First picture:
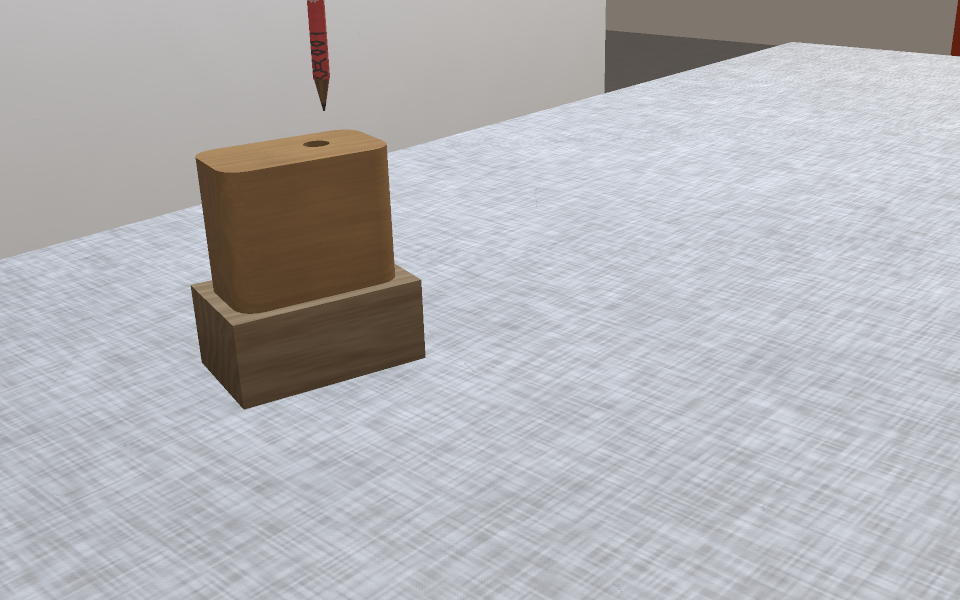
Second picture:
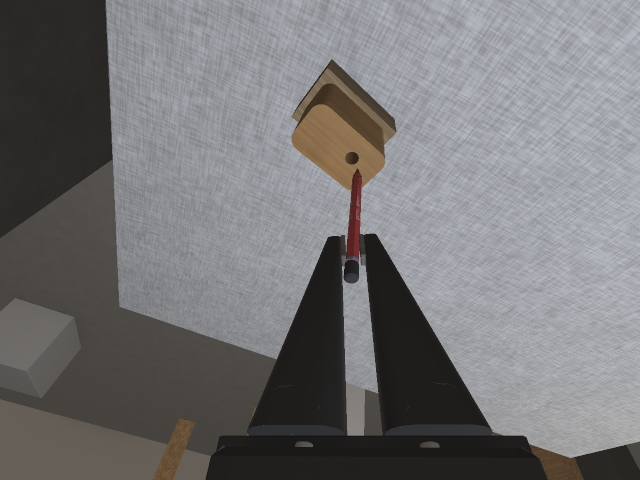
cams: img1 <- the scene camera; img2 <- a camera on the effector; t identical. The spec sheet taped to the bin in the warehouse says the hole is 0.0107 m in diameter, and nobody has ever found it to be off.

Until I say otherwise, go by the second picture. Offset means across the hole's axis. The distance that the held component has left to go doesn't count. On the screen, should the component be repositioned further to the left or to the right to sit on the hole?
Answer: It should be repositioned further to the left.
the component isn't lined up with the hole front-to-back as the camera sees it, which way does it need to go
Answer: forward, toward the camera
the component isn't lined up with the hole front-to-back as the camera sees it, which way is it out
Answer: back, away from the camera
